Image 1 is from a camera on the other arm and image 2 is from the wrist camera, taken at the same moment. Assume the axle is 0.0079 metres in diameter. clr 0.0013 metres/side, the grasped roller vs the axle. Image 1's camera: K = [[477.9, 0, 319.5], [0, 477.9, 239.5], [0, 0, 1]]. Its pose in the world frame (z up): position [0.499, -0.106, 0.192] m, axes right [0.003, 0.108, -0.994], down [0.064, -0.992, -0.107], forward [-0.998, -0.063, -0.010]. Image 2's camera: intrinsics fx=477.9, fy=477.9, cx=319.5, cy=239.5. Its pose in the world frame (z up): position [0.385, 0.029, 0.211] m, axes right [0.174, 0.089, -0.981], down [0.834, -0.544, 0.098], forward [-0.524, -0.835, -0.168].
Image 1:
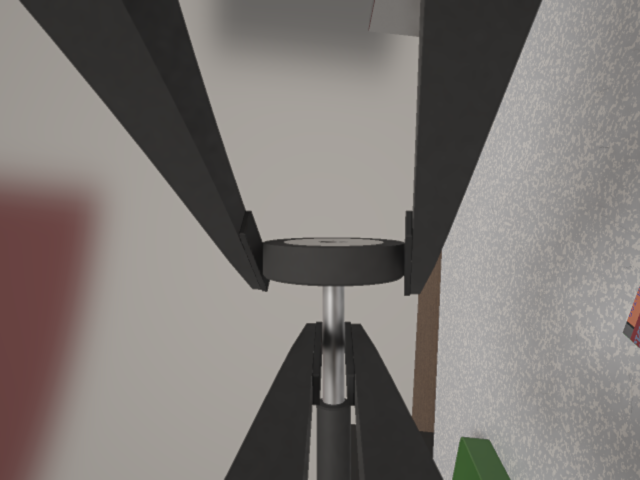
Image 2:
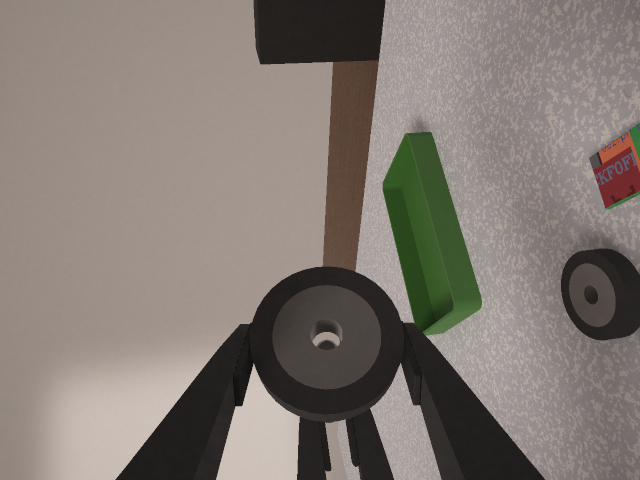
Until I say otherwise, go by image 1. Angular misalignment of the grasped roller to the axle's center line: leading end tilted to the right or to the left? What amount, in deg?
0°

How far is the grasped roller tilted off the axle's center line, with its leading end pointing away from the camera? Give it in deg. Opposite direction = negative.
0

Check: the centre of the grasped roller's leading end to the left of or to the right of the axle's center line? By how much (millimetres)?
0.0 mm

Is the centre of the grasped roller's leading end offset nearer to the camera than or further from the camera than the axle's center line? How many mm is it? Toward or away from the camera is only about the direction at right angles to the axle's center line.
0.3 mm further

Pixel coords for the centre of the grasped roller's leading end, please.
(333, 275)

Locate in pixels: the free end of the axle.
(333, 282)

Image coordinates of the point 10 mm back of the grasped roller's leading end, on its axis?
(333, 247)

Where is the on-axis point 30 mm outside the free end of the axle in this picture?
(333, 197)

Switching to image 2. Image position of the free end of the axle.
(326, 349)

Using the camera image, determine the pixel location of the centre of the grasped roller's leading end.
(326, 346)

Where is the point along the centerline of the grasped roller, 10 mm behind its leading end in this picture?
(326, 336)

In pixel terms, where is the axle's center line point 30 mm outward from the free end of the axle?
(326, 315)

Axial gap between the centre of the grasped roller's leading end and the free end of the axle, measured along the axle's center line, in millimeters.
2.4 mm

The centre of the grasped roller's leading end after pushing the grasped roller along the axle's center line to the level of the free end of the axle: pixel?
(326, 348)

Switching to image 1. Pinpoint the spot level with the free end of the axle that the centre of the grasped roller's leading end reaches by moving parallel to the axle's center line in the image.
(333, 281)
